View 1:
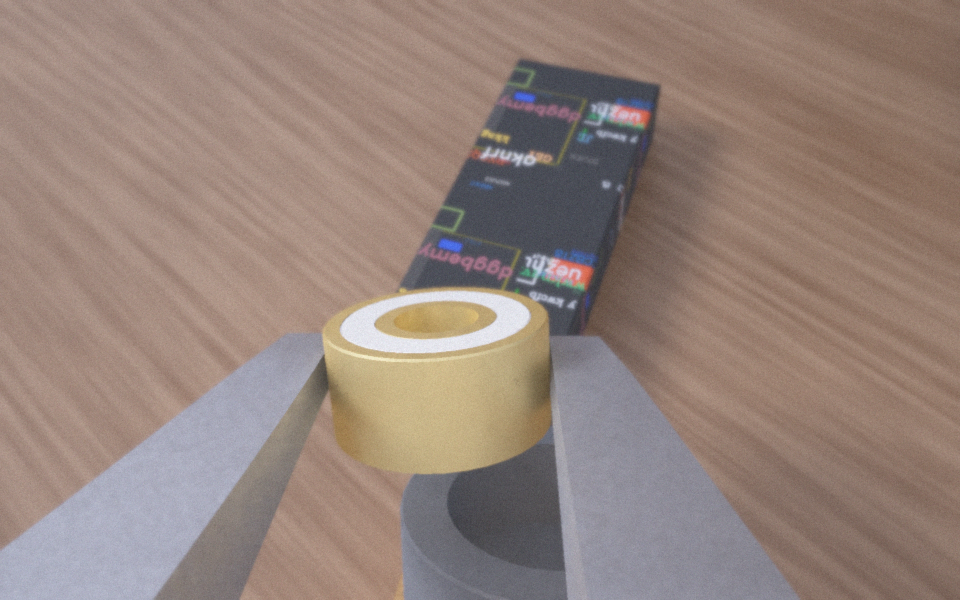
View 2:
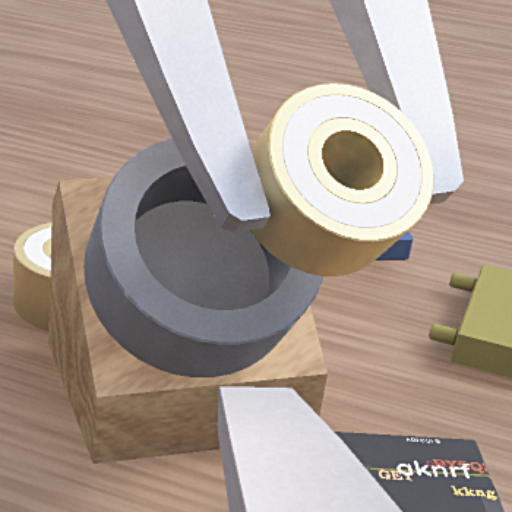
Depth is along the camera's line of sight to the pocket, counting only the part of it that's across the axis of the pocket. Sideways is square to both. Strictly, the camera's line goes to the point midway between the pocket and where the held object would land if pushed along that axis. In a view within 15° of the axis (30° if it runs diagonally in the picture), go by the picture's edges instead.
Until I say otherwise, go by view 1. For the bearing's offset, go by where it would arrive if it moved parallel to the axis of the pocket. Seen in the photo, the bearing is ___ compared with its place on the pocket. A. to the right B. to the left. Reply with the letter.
B
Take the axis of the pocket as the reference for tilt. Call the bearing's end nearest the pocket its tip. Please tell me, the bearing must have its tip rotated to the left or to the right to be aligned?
To the left.
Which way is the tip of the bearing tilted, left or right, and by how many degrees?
Right, 3.1 degrees
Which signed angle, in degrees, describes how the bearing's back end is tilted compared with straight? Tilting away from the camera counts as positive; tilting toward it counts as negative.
+2.6°
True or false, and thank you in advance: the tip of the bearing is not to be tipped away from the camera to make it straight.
False
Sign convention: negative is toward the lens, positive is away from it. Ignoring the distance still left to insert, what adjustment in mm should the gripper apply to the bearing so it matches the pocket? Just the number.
-1.7
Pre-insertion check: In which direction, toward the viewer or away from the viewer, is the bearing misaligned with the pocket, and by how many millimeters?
Away from the viewer, 1.7 mm
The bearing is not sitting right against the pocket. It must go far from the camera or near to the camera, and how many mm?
Near to the camera, by 1.7 mm.
